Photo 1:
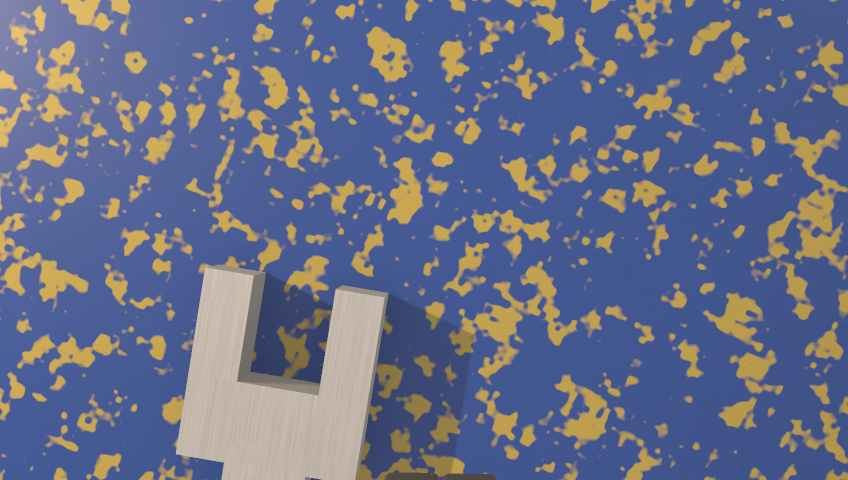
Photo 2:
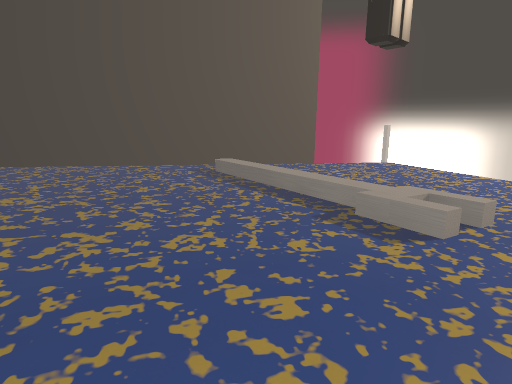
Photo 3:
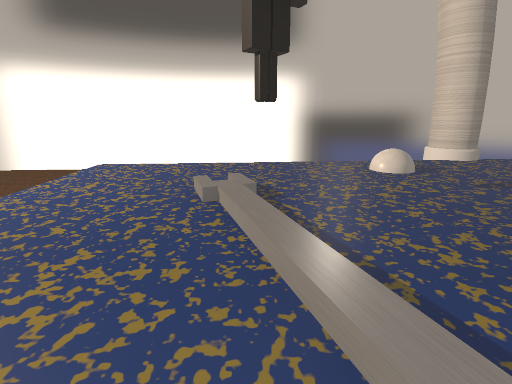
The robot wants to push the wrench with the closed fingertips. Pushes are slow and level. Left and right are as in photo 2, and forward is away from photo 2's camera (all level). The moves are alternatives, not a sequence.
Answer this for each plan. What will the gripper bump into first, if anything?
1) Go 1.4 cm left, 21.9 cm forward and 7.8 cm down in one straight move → Nothing
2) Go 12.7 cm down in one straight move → The table
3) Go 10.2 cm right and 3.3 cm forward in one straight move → Nothing
